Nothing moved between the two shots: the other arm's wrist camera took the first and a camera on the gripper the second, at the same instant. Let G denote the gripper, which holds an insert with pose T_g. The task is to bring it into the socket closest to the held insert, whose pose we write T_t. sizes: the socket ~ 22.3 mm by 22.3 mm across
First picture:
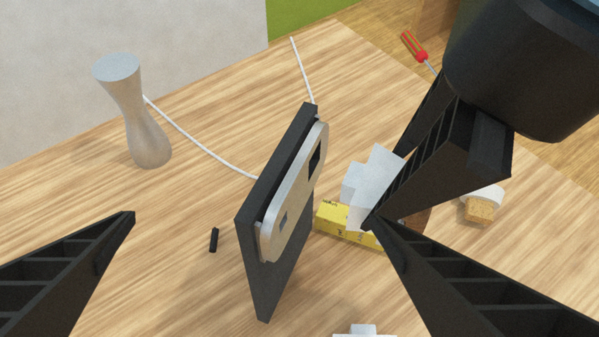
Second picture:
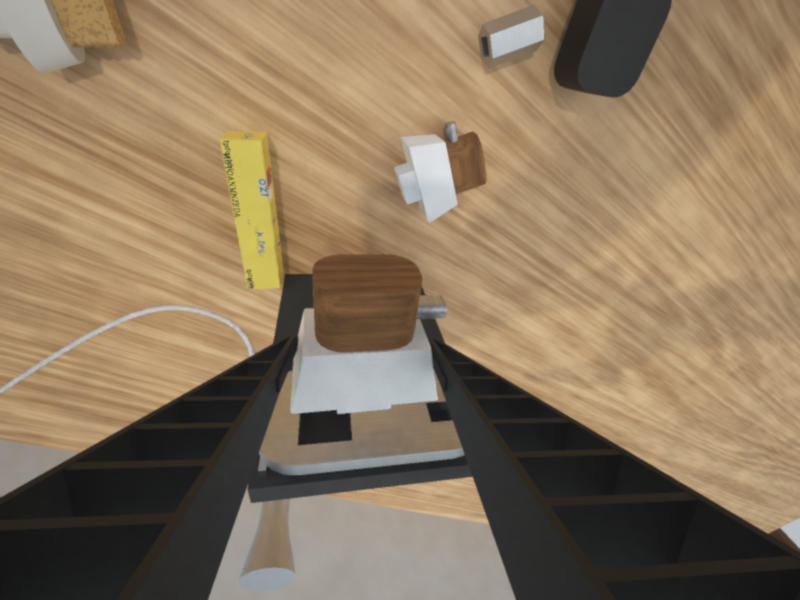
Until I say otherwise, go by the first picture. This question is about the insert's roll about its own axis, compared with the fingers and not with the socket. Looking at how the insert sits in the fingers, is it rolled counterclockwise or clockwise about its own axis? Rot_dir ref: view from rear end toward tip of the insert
counterclockwise
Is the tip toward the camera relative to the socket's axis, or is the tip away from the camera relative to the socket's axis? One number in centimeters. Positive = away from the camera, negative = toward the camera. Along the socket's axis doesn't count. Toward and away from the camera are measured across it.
-1.5
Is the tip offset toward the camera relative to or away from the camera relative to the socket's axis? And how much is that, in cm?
toward, 1.5 cm
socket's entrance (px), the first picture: (314,160)
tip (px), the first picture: (345,180)
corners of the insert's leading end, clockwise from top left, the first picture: (351,161), (348,178), (339,200), (341,183)
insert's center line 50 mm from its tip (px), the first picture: (424,207)
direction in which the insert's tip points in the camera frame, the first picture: [-0.92, -0.31, 0.24]
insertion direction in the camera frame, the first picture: [-0.92, -0.30, 0.24]
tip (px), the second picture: (361,392)
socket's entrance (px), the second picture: (325,420)
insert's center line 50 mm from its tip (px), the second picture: (367,282)
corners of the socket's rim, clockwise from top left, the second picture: (300,402), (349,399), (352,440), (297,445)
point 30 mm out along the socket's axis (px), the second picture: (323,371)
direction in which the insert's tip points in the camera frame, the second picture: [-0.10, 0.83, 0.55]
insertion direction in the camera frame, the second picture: [-0.09, 0.83, 0.55]
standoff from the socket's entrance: 2.6 cm
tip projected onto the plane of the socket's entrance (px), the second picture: (359,434)
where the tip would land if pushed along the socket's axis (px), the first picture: (306,168)
